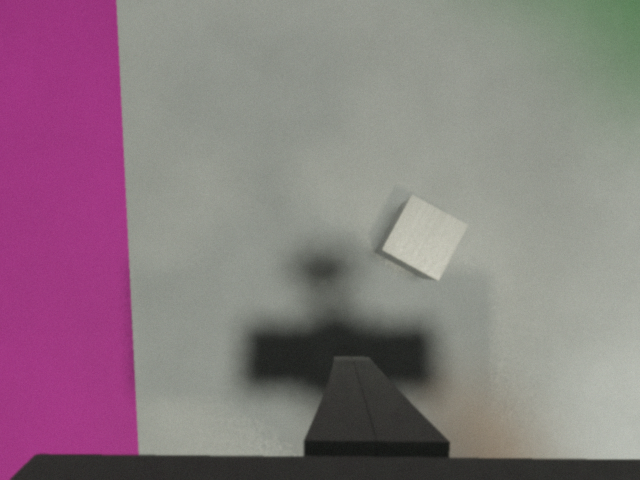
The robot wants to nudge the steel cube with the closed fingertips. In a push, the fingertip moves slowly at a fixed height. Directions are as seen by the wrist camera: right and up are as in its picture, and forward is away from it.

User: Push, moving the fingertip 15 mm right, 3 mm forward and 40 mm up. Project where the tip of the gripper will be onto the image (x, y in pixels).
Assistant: (393, 250)

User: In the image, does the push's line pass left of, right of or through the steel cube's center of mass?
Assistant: Left of it

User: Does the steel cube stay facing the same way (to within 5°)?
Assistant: No
